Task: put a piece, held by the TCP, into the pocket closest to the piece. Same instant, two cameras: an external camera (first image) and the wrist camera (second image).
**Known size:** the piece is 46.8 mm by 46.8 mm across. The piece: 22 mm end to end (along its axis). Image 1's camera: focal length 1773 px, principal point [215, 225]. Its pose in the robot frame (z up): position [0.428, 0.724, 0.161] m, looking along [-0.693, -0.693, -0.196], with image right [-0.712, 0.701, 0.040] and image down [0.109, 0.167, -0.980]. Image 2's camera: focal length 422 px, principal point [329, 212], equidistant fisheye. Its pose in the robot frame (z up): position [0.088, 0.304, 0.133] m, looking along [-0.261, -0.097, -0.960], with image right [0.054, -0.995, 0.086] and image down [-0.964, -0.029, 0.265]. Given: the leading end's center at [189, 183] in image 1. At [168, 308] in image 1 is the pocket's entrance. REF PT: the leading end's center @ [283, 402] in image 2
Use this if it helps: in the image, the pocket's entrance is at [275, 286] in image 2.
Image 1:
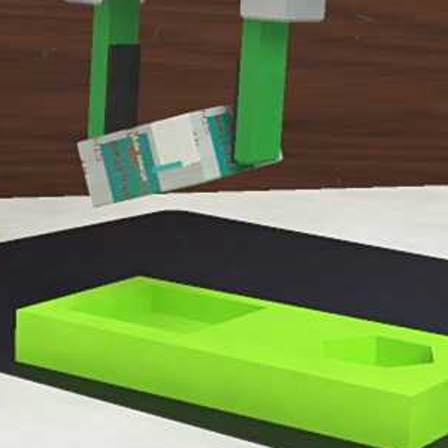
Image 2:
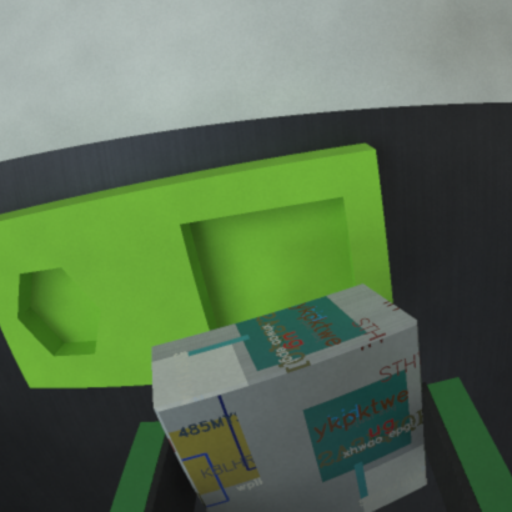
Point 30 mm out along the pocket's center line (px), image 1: [171, 220]
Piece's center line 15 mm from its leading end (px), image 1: [178, 140]
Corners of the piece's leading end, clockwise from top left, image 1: [95, 207], [174, 185], [281, 160], [205, 182]
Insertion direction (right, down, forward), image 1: [-0.04, 0.98, 0.20]
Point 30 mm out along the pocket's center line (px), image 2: [271, 340]
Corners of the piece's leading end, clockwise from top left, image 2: [154, 347], [360, 285], [380, 434], [219, 493]
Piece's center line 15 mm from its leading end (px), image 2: [305, 441]
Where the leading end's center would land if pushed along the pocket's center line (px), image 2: [284, 316]
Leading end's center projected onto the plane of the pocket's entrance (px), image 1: [184, 302]

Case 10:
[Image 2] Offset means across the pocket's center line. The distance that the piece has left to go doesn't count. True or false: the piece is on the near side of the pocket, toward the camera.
False

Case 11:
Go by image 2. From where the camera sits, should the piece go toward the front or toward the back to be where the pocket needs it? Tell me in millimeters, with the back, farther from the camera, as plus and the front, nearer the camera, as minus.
-10.4 mm

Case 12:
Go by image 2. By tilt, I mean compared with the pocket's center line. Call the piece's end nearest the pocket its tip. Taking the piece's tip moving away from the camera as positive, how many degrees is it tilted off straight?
7°

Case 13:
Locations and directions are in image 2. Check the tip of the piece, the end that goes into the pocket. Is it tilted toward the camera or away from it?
Away from it

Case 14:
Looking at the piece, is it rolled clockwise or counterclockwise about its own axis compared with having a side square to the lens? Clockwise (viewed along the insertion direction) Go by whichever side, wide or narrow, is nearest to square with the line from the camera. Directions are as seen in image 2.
Clockwise

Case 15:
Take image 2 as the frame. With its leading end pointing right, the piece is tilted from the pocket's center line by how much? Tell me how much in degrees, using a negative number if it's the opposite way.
-17

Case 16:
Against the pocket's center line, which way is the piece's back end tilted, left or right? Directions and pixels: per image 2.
Right

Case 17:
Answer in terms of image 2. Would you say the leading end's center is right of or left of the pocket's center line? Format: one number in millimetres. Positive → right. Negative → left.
3.3

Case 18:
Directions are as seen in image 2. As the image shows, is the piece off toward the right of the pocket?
Yes
